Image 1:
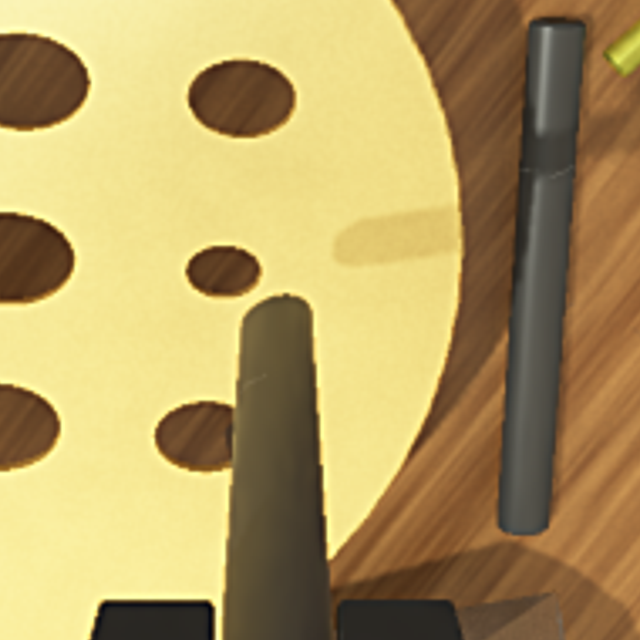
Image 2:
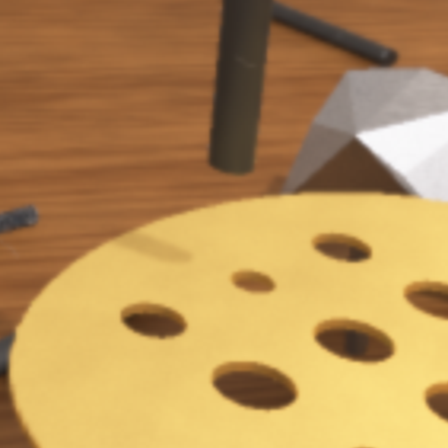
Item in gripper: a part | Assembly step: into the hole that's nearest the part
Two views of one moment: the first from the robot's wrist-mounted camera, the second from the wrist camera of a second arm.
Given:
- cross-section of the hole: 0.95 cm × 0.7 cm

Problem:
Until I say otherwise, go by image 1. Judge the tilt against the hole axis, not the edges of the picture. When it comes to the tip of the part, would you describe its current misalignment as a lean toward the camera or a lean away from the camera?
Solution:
Away

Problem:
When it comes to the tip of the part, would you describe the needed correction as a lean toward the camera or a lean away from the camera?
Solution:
Toward

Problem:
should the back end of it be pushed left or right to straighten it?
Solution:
right

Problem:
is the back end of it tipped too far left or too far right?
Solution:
left

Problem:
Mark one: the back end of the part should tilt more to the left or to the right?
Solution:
right

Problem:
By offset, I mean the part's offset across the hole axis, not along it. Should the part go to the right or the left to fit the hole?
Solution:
It should go to the left.

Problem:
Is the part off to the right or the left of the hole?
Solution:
It's off to the right.

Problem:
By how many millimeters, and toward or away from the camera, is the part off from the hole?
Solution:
1.3 mm toward the camera.

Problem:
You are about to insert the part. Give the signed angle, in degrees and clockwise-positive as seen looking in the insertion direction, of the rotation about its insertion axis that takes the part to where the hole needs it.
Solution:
+31°

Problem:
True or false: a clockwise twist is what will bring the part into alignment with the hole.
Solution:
True

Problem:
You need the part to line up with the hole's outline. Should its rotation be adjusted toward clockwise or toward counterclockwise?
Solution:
It should be adjusted toward clockwise.
